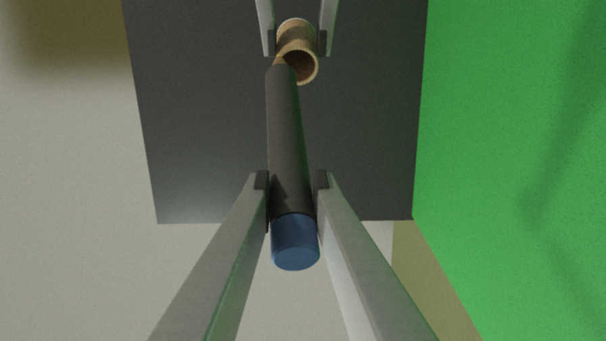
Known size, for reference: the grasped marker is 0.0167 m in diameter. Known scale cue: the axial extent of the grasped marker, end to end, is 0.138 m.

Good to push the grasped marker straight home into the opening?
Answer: No. Tilt the grasped marker's back end 3° left, pivoting on its leading end. Shift the grasped marker 10.9 mm right and 9.3 mm away from the camera. Then guide it straight in.
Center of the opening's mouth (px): (297, 66)
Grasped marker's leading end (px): (278, 54)
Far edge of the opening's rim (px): (296, 82)
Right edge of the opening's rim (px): (315, 67)
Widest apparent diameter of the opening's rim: 37 px
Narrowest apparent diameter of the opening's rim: 33 px
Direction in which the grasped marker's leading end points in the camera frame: [-0.09, -0.71, 0.70]
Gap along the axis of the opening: 3.2 mm
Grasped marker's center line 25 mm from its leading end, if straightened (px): (278, 77)
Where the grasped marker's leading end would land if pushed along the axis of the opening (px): (278, 52)
